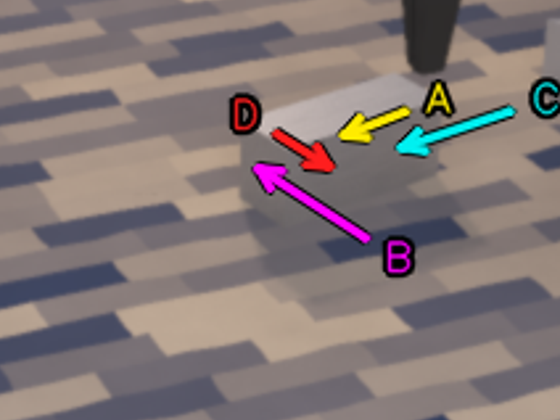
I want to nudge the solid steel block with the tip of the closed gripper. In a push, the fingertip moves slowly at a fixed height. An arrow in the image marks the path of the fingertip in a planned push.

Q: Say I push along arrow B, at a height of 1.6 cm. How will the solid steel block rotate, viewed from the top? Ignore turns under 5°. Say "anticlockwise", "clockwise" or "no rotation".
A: clockwise
